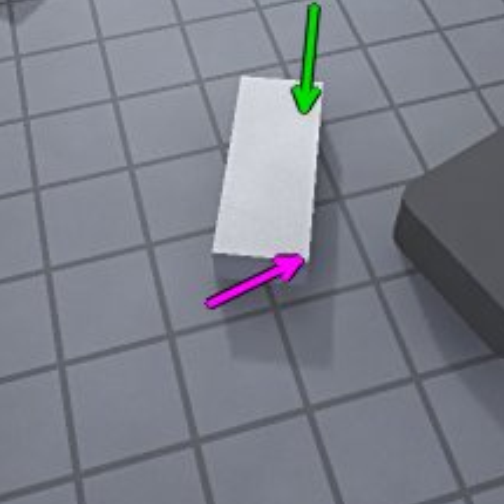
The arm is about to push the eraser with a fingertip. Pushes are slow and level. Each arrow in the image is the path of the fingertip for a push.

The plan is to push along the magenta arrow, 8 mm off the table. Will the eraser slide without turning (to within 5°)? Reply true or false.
false
